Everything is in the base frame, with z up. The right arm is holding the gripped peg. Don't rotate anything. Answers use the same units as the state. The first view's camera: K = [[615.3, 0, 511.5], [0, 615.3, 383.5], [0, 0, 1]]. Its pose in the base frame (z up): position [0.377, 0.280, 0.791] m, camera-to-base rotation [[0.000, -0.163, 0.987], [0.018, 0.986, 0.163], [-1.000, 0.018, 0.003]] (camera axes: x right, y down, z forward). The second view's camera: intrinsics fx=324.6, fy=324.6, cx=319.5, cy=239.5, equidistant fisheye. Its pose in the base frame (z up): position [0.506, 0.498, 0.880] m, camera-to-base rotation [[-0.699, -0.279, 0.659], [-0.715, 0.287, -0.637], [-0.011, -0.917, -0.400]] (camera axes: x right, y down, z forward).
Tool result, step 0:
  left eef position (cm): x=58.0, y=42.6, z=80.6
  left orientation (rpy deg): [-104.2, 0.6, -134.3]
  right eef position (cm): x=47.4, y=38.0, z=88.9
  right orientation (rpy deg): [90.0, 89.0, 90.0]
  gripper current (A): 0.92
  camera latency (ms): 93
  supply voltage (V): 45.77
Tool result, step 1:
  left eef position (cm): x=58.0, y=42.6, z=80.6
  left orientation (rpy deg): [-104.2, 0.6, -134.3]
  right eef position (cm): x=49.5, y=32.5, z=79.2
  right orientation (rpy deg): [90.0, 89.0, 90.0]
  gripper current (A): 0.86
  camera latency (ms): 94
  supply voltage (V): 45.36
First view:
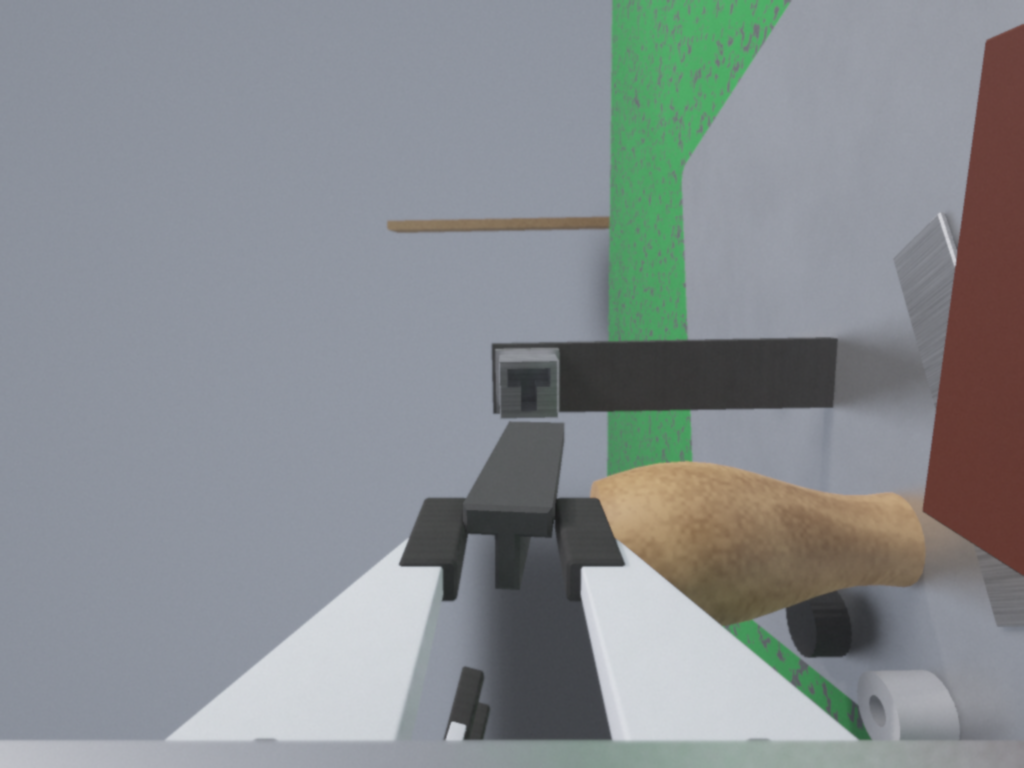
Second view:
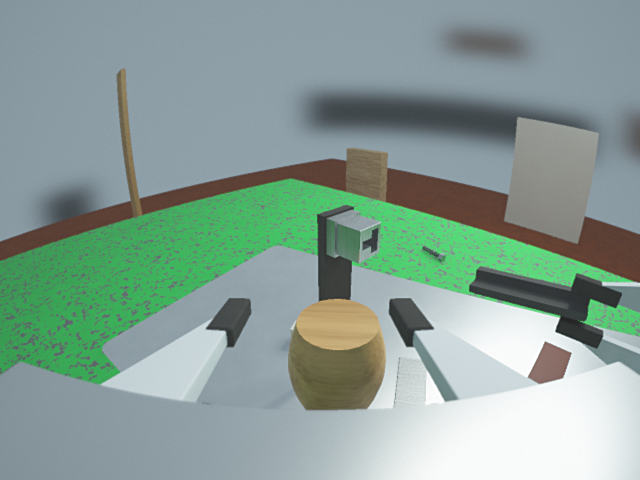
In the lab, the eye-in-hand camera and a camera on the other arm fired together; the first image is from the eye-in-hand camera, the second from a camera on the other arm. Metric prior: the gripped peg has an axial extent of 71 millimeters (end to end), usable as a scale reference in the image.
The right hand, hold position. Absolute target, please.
x=49.5, y=32.5, z=79.2
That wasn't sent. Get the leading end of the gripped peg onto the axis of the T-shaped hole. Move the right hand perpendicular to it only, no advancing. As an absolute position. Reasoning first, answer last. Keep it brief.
Now at x=49.5, y=32.5, z=79.2
Move by x=0.0, y=-0.3, z=0.0
x: 49.5 + 0.0 = 49.5
y: 32.5 - 0.3 = 32.2
z: 79.2 + 0.0 = 79.2
So: x=49.5, y=32.2, z=79.2
